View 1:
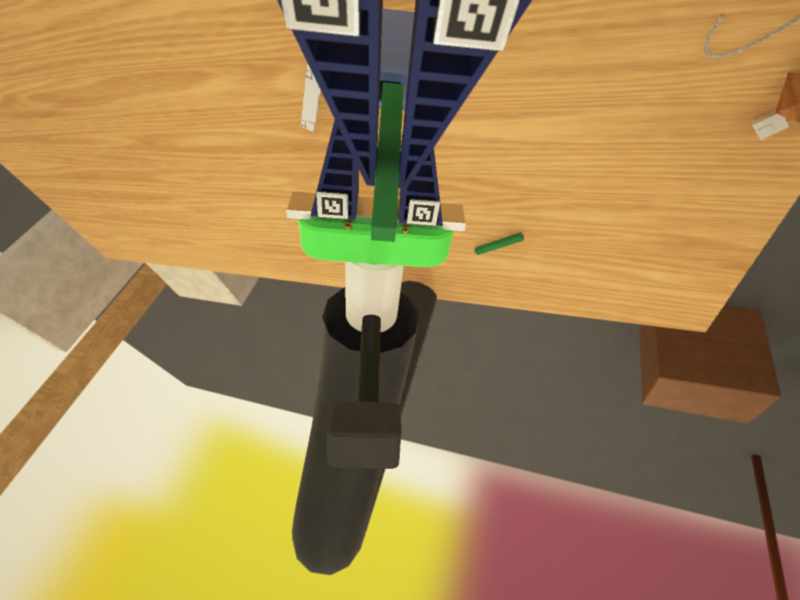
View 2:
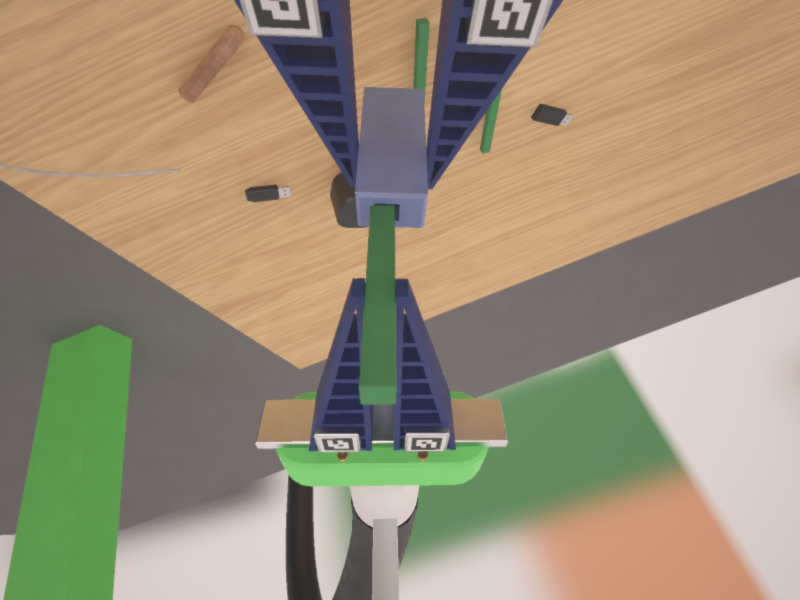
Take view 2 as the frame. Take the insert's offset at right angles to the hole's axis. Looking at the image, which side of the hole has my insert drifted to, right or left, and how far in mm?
Left, 1.4 mm
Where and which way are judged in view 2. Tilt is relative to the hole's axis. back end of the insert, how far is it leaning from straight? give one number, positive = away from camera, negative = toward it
-12°
